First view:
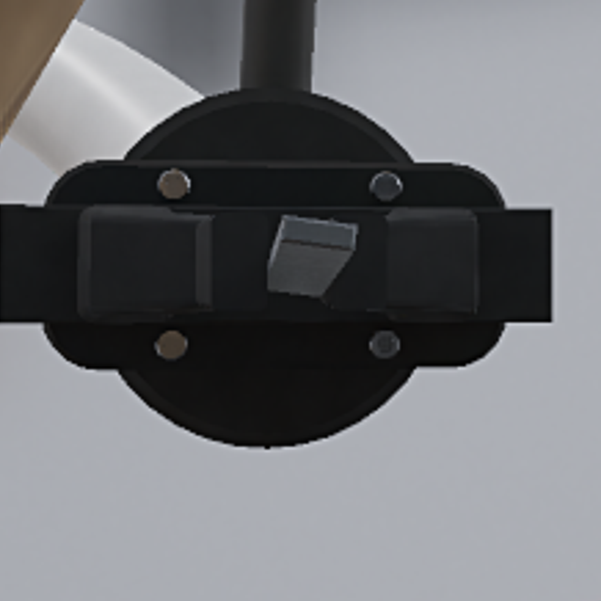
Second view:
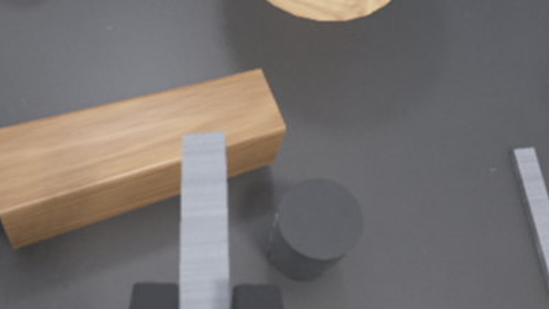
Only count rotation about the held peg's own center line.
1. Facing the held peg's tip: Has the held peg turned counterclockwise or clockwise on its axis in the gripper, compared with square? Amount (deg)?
clockwise, 8°
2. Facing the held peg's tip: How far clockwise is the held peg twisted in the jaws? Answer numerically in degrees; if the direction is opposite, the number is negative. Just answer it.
8
